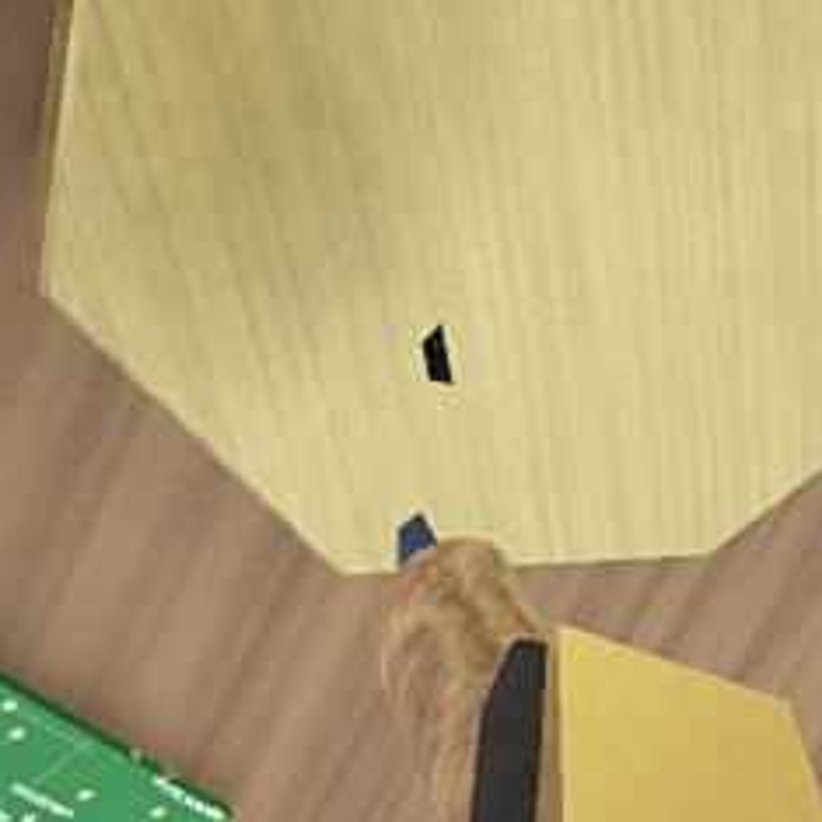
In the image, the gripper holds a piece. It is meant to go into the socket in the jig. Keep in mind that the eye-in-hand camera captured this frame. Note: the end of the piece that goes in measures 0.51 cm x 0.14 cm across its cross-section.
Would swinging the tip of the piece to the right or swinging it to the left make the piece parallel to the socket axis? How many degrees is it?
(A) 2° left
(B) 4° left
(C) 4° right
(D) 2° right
C
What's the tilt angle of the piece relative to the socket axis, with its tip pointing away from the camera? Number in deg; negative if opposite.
-3
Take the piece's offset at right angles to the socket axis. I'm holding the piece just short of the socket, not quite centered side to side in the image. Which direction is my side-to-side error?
Leftward.
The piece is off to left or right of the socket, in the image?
Left
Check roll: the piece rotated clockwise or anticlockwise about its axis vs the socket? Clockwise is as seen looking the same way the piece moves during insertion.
Clockwise
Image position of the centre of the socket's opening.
x=436, y=357
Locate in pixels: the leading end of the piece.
x=408, y=546
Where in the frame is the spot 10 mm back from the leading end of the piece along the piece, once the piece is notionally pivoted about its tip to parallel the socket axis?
x=457, y=669
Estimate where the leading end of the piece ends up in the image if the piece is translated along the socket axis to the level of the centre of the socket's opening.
x=347, y=391
